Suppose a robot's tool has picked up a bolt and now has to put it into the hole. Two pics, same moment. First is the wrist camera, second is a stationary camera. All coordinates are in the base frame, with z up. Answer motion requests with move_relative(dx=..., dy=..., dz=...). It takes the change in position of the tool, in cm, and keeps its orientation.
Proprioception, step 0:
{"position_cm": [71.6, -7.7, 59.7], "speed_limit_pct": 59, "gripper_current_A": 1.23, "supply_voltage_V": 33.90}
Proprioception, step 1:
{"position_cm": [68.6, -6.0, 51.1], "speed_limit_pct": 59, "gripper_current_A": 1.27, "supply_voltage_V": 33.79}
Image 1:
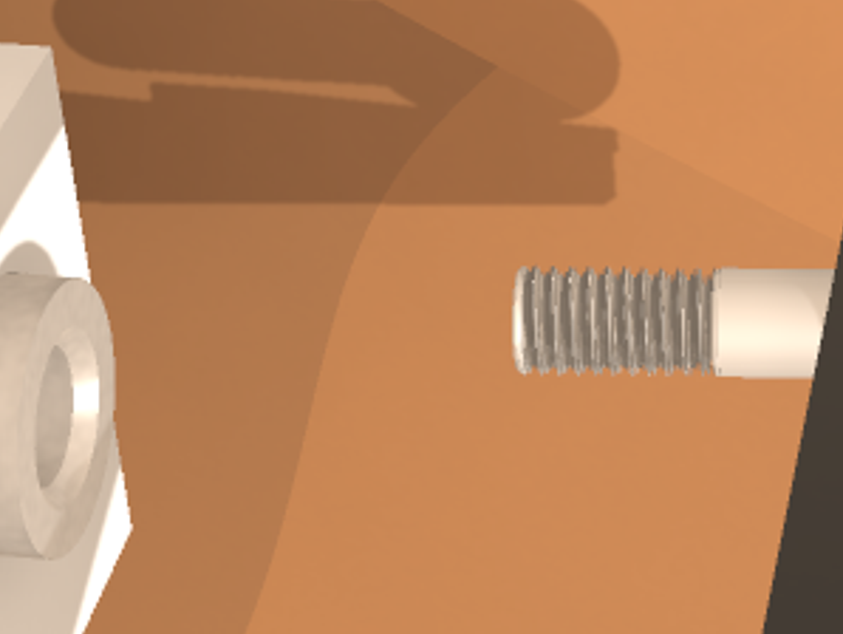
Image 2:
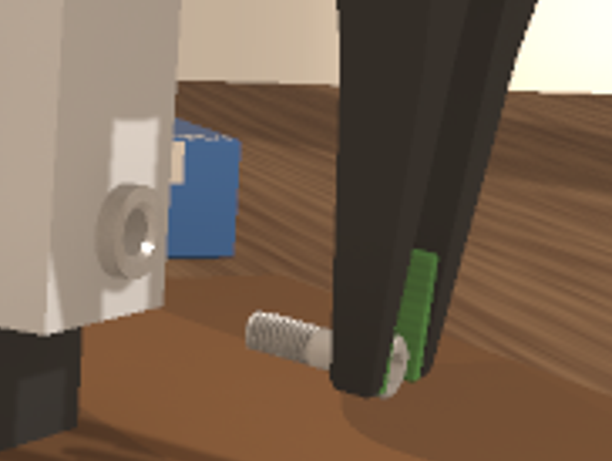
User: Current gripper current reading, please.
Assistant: 1.27 A
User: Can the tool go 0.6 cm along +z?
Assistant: move_relative(dx=0.0, dy=0.0, dz=0.6)
